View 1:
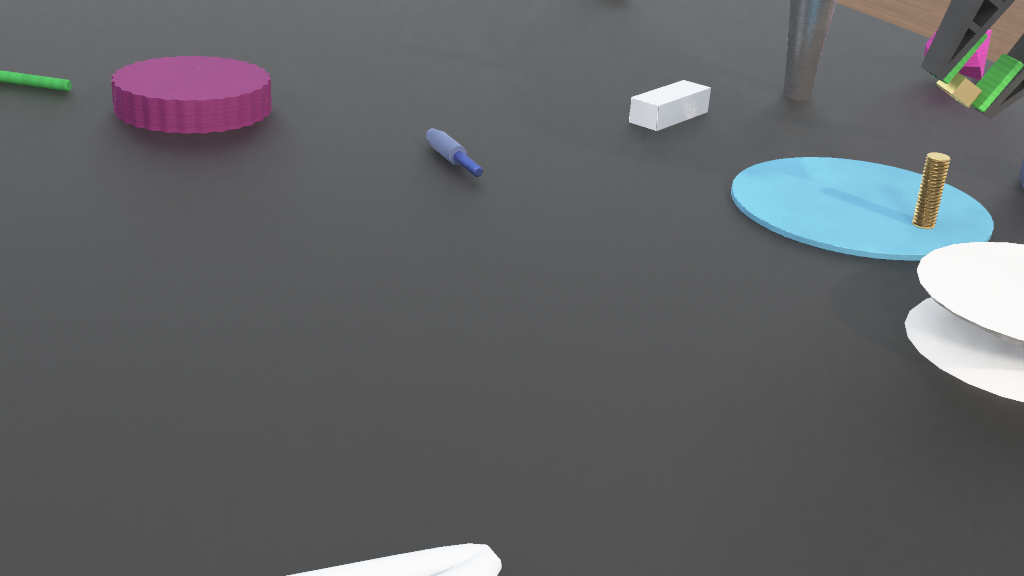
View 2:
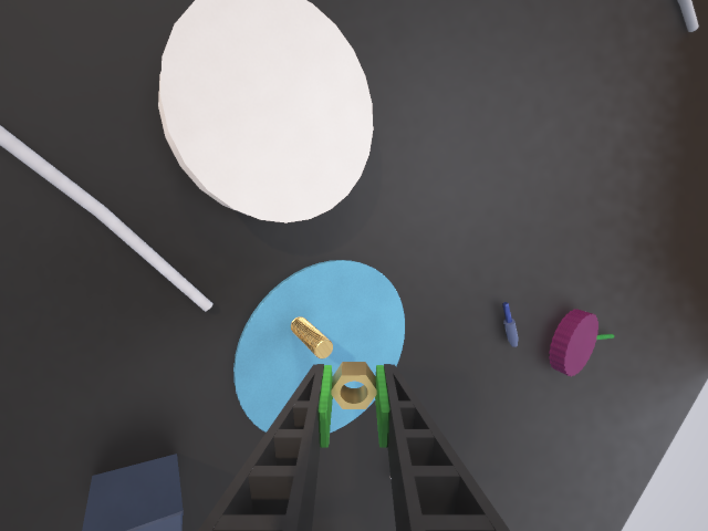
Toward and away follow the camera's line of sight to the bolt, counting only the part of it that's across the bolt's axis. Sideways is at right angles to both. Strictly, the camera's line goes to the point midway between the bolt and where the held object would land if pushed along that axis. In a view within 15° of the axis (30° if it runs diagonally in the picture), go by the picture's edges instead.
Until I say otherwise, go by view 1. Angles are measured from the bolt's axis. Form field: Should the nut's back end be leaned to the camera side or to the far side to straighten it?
The back end should be leaned 17° to the camera side.

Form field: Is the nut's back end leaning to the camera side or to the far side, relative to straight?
The back end leans 17° to the far side.

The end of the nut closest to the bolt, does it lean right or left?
It leans left.

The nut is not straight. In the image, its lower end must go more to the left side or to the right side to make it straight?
right

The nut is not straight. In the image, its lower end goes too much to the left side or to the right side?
left
